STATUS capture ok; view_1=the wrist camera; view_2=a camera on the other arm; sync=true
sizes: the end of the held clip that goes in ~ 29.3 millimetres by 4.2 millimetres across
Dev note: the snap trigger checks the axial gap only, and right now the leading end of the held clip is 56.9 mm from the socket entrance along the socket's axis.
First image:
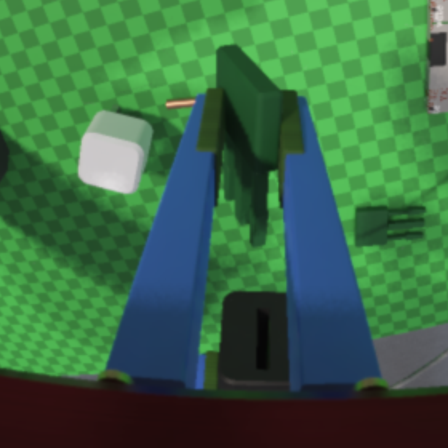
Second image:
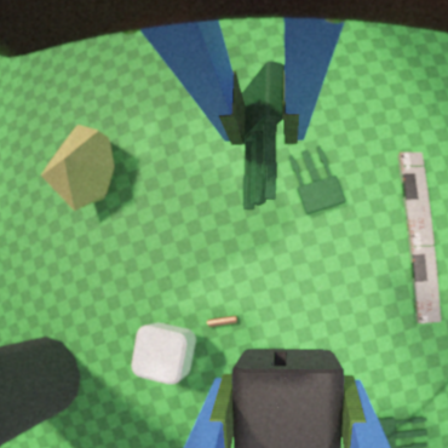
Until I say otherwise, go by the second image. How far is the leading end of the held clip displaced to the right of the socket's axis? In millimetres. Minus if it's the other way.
-8.3

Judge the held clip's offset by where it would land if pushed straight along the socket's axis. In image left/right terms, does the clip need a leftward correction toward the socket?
No

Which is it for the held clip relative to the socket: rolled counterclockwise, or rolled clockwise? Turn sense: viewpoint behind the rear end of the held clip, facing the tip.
counterclockwise

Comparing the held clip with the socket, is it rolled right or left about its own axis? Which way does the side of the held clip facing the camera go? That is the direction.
right

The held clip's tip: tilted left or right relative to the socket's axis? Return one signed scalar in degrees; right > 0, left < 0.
0

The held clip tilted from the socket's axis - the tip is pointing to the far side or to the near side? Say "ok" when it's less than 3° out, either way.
ok

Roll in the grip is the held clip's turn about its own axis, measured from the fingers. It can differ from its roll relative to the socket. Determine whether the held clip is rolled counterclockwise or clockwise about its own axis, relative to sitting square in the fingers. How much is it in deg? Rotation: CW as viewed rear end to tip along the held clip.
22° counterclockwise

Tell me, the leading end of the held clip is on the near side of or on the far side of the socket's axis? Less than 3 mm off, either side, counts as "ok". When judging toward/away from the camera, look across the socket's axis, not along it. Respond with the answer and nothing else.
ok

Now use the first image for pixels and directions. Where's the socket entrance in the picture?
[263, 337]

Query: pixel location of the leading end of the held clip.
[243, 219]

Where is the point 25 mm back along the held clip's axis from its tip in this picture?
[245, 151]

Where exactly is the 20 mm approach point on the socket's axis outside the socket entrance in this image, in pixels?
[265, 301]

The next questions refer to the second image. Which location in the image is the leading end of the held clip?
[258, 204]

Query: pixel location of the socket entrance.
[279, 358]

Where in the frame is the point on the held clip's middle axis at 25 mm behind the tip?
[259, 140]

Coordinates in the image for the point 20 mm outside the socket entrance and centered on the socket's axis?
[280, 304]

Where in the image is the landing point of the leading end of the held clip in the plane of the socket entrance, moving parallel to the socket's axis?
[257, 357]

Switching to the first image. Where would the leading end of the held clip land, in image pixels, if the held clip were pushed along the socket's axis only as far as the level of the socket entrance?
[240, 336]
